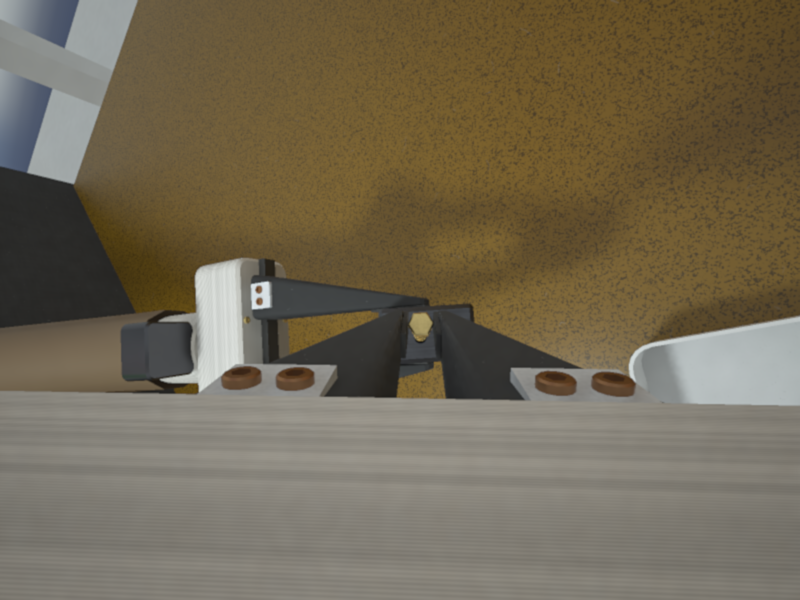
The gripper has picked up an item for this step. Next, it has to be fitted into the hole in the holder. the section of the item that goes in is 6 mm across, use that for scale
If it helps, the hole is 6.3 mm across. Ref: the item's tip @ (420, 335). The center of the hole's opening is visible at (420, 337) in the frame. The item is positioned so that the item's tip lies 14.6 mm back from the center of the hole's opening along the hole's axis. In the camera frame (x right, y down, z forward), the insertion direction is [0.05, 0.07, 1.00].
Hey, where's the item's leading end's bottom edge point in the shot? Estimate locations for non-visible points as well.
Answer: (420, 341)

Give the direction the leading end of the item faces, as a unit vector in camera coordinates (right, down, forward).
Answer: [0.04, 0.22, 0.97]

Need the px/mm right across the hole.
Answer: 1.9

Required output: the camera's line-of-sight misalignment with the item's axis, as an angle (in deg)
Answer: 8°

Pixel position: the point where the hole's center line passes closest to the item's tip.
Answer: (420, 338)

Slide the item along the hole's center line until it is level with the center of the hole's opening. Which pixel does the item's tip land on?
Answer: (420, 334)

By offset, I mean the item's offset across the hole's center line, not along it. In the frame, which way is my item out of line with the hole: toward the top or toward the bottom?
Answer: top

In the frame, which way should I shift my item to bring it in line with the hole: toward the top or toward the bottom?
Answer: bottom

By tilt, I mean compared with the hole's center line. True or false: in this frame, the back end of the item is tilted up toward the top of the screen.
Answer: True

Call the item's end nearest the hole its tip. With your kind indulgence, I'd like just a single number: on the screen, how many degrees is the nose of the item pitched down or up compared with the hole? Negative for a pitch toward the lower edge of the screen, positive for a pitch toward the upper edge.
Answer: -9°

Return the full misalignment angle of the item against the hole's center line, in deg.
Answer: 9°
